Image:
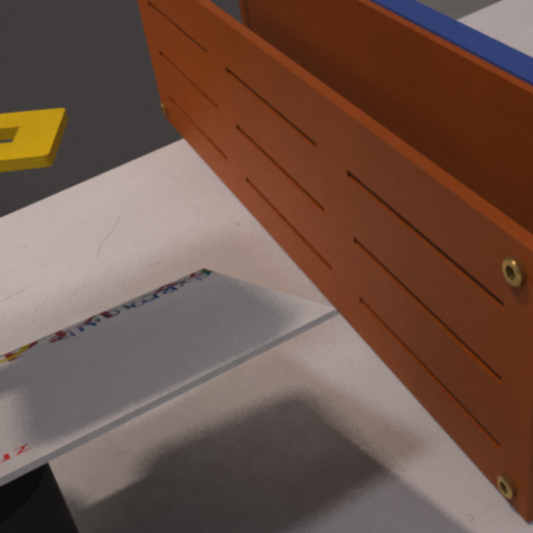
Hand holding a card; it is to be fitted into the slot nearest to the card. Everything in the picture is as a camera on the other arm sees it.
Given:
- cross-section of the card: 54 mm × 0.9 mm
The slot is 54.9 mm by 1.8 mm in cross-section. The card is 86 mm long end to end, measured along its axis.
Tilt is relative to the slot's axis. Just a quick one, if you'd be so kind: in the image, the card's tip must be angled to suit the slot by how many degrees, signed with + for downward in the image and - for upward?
+5.4°

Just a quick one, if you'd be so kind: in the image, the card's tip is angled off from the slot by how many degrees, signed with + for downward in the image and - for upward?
-5.4°

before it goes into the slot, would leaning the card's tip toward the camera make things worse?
no

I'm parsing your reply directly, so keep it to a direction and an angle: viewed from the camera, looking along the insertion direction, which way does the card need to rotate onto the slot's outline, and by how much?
clockwise 21.0°

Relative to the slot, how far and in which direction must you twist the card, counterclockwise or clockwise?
Twist it 21.0° clockwise.

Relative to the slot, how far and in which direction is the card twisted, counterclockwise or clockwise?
It's twisted 21.0° counterclockwise.
